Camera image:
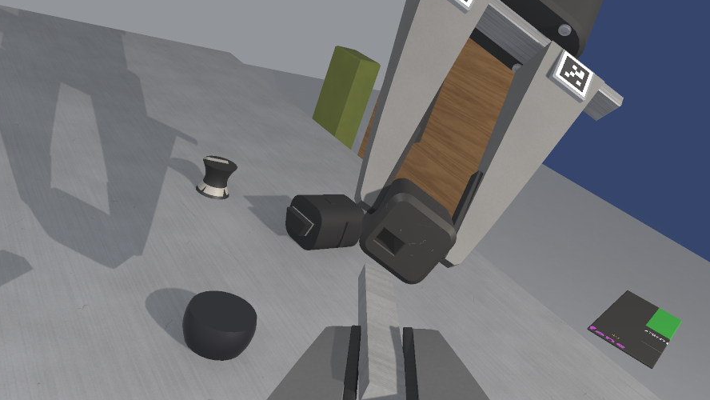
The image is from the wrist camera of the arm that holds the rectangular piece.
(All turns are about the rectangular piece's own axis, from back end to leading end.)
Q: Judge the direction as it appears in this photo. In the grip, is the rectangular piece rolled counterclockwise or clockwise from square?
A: clockwise
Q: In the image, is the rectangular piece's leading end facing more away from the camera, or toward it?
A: away
